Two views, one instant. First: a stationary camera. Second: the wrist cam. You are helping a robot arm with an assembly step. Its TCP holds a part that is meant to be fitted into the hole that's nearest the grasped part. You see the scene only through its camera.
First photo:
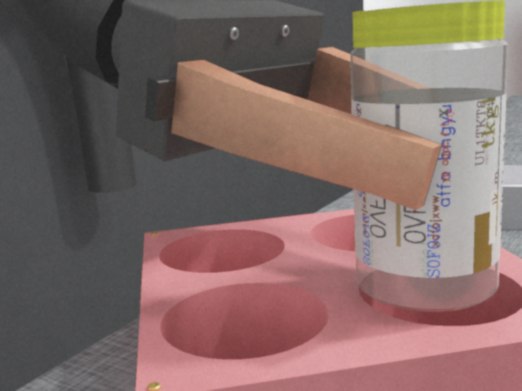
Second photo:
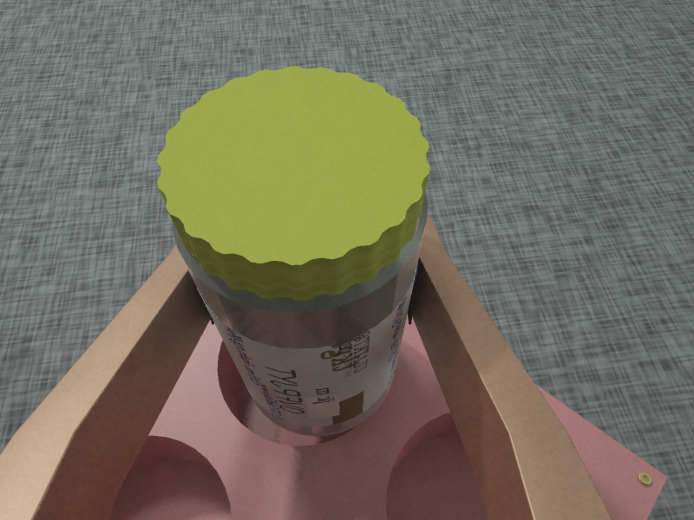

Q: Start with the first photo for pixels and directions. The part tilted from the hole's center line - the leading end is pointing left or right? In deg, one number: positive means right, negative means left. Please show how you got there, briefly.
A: Leading end at (425, 283)
50 mm back along its center line: (425, 157)
If it were straight, that would be at (425, 157)
The difference has a component of 0.3 px right
At about 2.82 px/mm, that's 0.3 / 2.82 = 0.1 mm
Its back end leans asin(0.1 / 50) = 0° that way
Answer: 0
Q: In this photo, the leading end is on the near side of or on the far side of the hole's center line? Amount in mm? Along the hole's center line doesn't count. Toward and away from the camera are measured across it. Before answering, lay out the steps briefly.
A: The first photo: leading end at (425, 283), hole at (439, 289)
The second photo: leading end at (320, 361), hole at (304, 357)
Let g be the gap along the axis, d the offset away from the first photo's camera, and s the offset to the right in the first photo
s ≈ -5.4 mm
In the first photo it looks 1.9 mm out along the axis: 0.92 g + 0.4 d = 1.9
In the second photo it looks 5.3 mm across the axis (right is positive): -0.98 d - 0.2 s = 5.3
Solving: g = 3.9 mm, d = -4.3 mm
Answer: near side, 4.3 mm
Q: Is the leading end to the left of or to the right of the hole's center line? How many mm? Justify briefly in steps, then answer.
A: Leading end at (425, 283), hole at (439, 289)
Gap along the axis ≈ 3.9 mm
Pushed straight in, it lands at (425, 292)
Its miss has a component of 14.4 px left
Scale that way ≈ 2.65 px/mm
Offset = 14.4 / 2.65 = 5.4 mm
Answer: left, 5.4 mm
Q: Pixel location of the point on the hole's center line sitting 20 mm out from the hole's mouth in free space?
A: (439, 241)
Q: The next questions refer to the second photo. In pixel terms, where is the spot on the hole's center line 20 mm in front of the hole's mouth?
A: (299, 333)
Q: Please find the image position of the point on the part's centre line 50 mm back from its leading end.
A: (311, 291)
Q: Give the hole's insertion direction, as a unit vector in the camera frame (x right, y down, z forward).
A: [0.00, 0.55, 0.84]
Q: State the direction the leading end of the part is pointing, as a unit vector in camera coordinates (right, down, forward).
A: [0.00, 0.55, 0.84]
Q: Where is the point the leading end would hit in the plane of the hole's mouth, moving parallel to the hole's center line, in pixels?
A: (320, 365)
